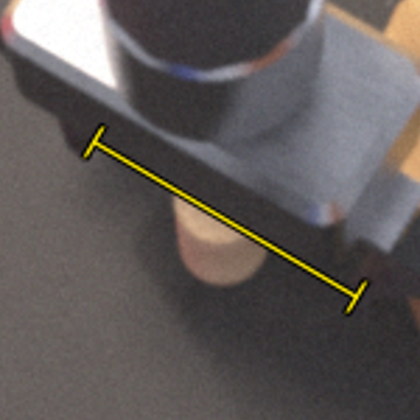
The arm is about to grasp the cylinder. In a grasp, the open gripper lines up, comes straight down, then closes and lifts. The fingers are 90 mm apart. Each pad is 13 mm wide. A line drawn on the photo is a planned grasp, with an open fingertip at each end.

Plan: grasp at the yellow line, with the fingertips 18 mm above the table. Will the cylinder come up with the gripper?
Yes.
